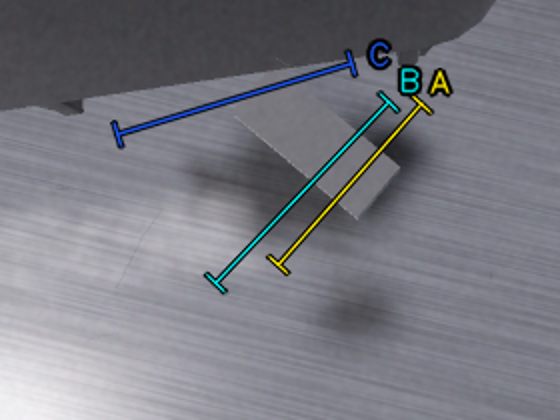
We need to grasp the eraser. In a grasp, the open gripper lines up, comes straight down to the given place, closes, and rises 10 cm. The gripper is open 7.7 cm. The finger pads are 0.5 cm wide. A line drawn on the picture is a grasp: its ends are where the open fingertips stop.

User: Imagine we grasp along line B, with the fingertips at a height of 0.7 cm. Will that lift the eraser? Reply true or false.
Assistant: true
